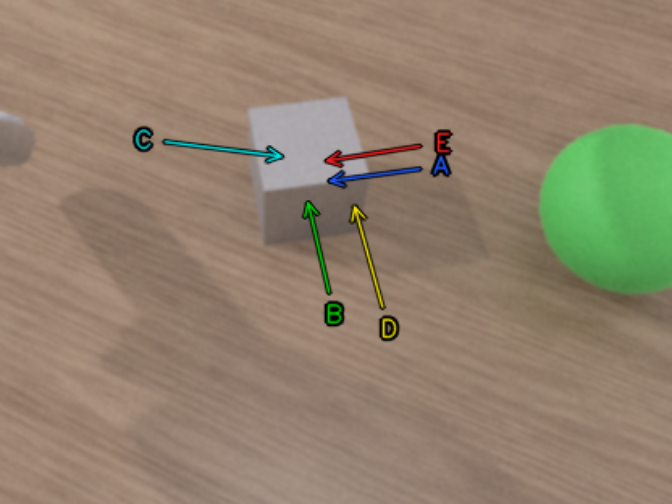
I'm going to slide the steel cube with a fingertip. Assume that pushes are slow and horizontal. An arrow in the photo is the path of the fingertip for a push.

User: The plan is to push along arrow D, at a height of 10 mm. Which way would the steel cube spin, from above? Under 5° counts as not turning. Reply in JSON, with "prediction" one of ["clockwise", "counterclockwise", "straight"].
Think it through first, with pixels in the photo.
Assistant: The push goes from (382, 307) to (354, 207).
In the photo, it goes mostly up.
The center of mass is at (304, 171). Projected to the push's height, it's at (303, 185).
The push's line passes right of the center of mass.
Pushing up, right of the center of mass, turns it counterclockwise.
Answer: {"prediction": "counterclockwise"}
